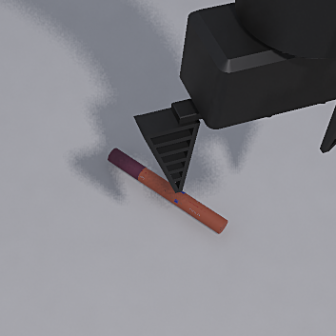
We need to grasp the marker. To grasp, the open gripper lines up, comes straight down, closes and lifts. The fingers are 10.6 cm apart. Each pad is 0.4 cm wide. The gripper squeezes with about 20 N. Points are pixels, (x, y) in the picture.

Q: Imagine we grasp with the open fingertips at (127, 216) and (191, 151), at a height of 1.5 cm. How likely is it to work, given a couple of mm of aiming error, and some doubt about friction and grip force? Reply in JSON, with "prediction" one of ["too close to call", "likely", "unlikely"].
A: {"prediction": "unlikely"}
